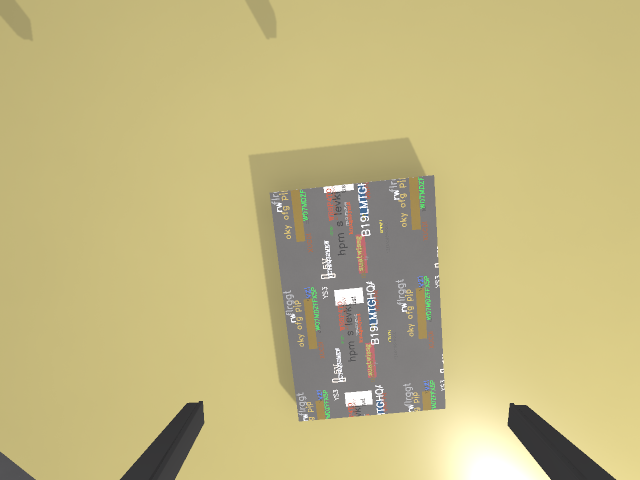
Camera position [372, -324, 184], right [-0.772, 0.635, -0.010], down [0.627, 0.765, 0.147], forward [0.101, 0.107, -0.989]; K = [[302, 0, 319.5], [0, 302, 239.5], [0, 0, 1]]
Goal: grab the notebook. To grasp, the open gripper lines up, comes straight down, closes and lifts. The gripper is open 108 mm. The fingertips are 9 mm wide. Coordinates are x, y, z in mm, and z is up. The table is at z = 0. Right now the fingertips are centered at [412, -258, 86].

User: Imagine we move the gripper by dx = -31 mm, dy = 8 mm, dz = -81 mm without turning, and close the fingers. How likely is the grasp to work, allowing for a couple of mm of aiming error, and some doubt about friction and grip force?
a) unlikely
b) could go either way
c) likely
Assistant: a

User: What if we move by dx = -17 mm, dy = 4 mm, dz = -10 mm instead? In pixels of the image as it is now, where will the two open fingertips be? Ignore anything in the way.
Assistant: [254, 376] and [536, 377]

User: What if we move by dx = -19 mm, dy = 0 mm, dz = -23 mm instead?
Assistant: [258, 347] and [513, 348]

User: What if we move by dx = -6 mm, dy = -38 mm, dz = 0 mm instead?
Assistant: [142, 322] and [459, 323]
